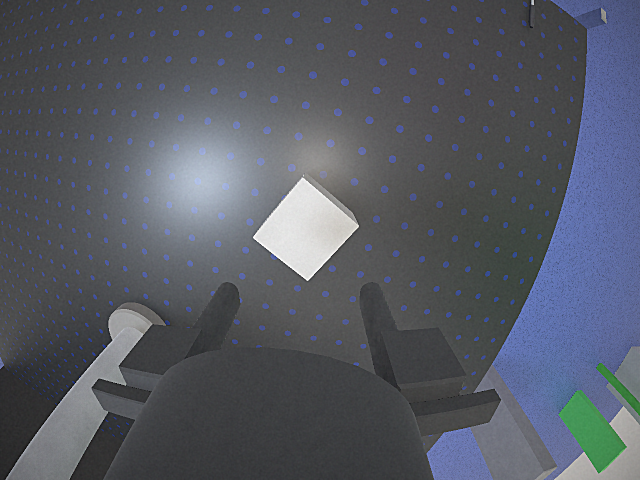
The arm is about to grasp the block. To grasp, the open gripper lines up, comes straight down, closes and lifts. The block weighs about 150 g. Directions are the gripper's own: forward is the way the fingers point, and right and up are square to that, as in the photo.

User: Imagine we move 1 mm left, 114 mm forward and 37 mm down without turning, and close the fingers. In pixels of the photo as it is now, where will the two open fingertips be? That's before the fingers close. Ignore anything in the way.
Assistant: (274, 272) and (340, 271)

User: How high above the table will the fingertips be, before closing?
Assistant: 26 mm

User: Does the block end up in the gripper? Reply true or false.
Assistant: false
